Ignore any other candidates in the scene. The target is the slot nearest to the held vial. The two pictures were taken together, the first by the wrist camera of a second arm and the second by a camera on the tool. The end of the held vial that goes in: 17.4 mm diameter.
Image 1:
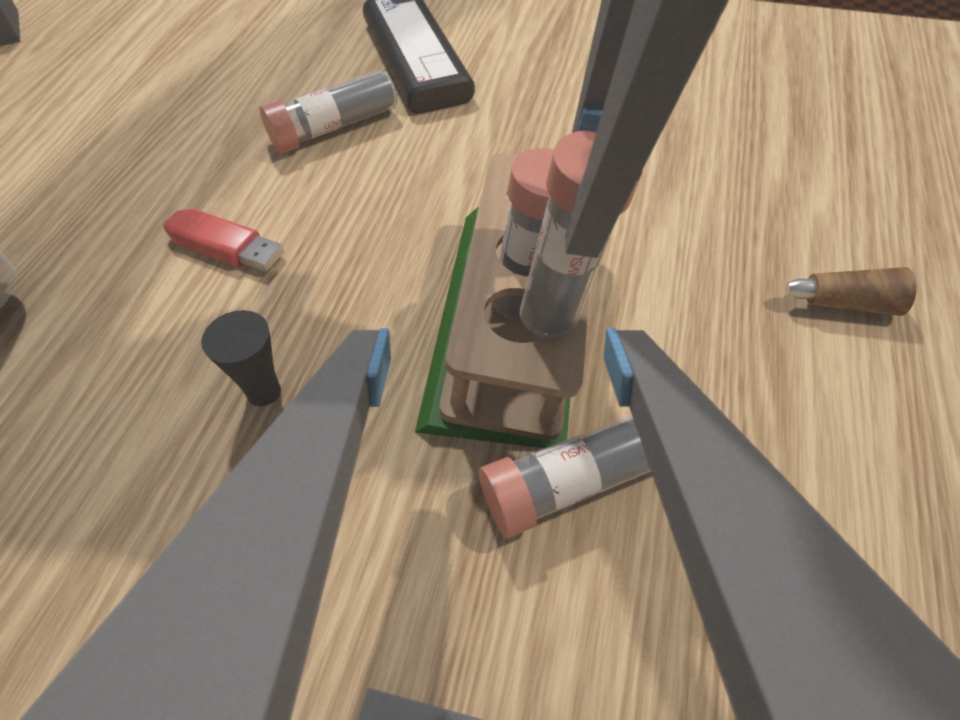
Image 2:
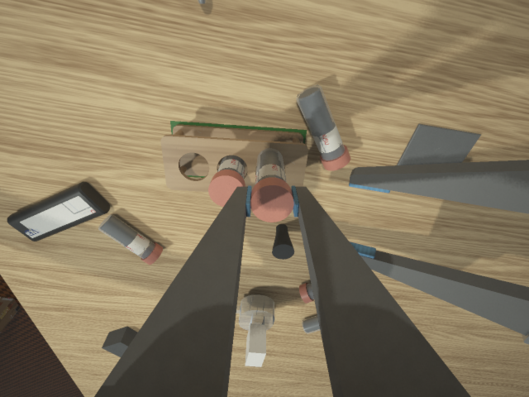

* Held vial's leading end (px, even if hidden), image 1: (547, 317)
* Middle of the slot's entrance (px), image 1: (518, 314)
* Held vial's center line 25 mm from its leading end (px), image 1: (566, 259)
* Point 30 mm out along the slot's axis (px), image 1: (537, 243)
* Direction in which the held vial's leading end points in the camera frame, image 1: [-0.12, 0.57, 0.82]
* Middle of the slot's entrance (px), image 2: (270, 171)
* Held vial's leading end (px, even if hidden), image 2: (269, 160)
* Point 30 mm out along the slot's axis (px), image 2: (271, 192)
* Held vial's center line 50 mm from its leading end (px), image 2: (271, 196)
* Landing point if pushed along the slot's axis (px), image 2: (269, 160)
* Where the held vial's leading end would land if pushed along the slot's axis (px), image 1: (547, 317)
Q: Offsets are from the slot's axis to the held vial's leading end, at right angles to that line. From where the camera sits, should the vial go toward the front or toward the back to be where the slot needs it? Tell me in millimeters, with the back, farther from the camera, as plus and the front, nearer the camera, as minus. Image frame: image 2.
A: +8.7 mm
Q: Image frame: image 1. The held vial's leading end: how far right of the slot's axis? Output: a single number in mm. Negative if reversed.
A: +8.5
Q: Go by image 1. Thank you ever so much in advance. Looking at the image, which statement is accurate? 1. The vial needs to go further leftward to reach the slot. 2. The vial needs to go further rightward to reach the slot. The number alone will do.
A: 1
